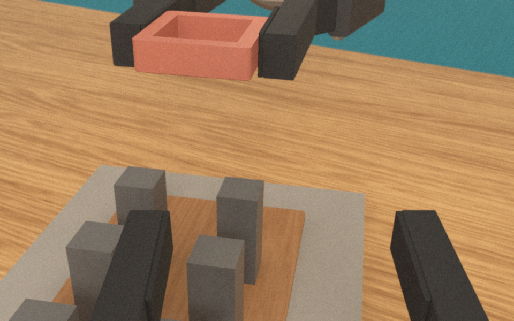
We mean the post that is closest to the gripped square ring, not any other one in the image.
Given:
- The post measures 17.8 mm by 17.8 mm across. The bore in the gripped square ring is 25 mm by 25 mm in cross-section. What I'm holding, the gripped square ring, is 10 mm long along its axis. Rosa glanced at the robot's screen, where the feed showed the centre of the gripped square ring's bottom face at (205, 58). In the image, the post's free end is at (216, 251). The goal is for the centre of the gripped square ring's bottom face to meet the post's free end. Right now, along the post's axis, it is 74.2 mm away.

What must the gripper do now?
It's lined up and straight, so push it straight on.
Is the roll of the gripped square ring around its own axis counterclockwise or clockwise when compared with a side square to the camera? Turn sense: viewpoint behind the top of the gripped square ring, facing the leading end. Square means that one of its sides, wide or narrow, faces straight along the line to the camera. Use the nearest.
clockwise
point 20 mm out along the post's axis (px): (215, 205)
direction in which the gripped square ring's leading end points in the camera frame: [-0.02, 0.88, 0.47]
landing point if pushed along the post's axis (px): (209, 250)
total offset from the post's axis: 3 mm
